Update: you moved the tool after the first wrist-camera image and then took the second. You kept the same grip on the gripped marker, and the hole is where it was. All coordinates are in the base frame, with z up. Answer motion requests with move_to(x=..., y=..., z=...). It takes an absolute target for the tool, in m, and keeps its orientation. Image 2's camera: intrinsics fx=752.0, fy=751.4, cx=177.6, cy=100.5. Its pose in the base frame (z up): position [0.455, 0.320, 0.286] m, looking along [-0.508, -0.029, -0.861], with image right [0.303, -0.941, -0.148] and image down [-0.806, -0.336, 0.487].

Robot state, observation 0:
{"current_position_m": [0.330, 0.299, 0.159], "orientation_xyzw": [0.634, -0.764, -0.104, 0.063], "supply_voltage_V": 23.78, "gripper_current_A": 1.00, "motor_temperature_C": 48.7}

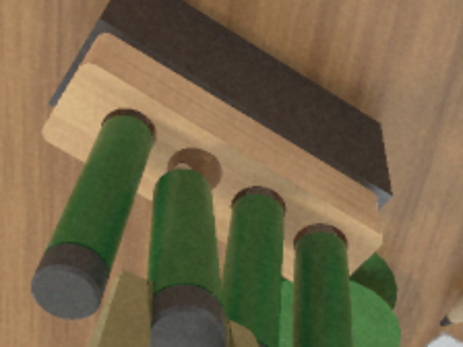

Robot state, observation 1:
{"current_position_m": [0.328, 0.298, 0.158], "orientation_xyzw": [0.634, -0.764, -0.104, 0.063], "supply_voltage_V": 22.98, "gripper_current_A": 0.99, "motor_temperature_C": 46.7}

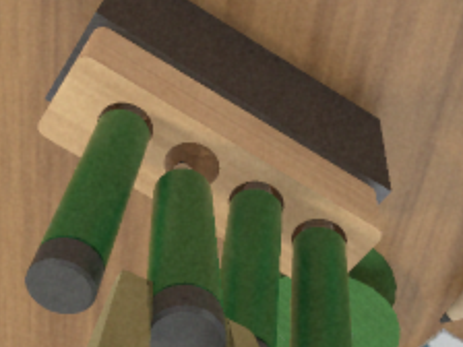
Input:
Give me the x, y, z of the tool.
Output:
[0.328, 0.298, 0.158]
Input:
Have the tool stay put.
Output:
move_to(x=0.328, y=0.298, z=0.158)
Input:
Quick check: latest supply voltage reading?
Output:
22.98 V
